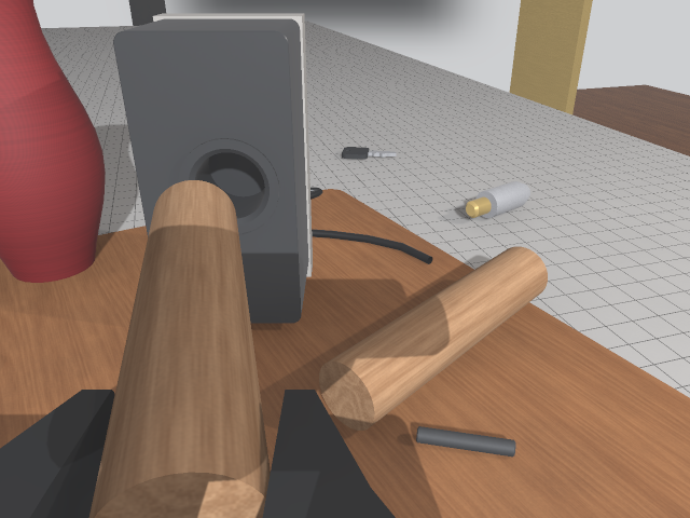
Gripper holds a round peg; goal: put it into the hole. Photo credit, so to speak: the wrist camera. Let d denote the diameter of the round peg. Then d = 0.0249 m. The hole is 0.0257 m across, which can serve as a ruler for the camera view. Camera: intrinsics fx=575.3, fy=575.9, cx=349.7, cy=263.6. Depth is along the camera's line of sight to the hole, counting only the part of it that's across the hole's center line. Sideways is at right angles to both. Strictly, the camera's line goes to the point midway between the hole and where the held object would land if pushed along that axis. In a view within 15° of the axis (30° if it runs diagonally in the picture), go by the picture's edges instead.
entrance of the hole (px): (229, 188)
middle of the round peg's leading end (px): (195, 218)
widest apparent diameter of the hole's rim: 72 px
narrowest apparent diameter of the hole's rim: 64 px
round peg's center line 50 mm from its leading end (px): (192, 298)
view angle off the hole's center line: 23 degrees
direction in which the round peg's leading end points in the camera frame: [-0.22, -0.44, 0.87]
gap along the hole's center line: 35 mm
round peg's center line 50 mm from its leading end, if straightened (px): (144, 303)
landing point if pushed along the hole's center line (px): (218, 181)
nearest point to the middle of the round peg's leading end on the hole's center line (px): (208, 227)

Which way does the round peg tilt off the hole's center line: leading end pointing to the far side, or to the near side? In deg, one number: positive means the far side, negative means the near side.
7

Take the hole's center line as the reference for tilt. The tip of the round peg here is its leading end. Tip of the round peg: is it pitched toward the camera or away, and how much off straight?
Away, 7°

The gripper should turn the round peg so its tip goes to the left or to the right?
So the tip goes to the right.

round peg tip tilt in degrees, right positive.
-10

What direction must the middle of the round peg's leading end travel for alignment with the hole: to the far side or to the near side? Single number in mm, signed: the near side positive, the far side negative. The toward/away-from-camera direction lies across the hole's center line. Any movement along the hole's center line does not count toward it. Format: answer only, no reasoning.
0
